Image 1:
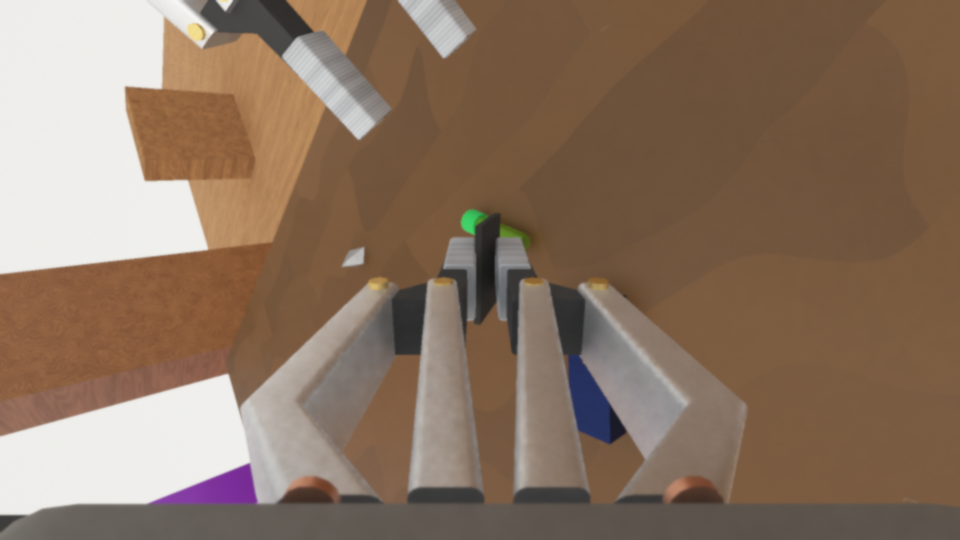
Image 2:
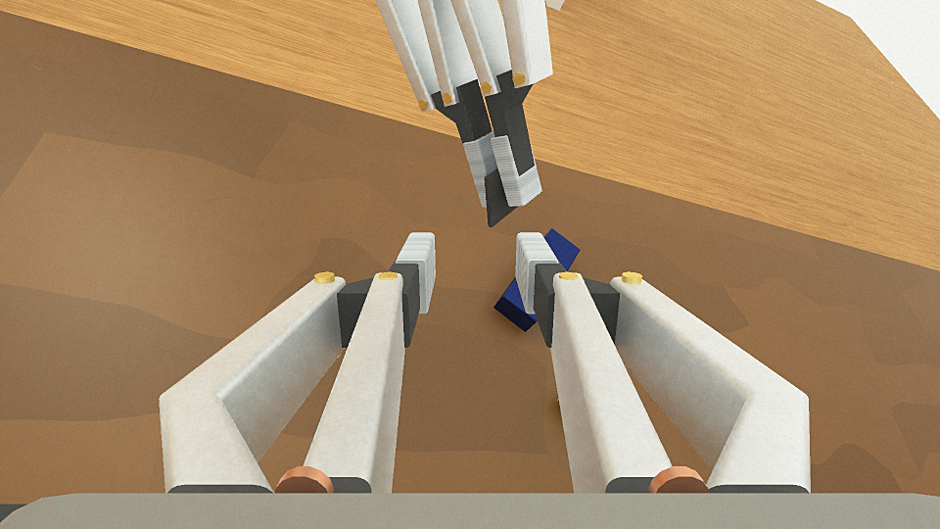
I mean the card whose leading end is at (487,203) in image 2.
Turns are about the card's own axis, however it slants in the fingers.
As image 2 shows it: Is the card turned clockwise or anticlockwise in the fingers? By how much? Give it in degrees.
16 degrees clockwise
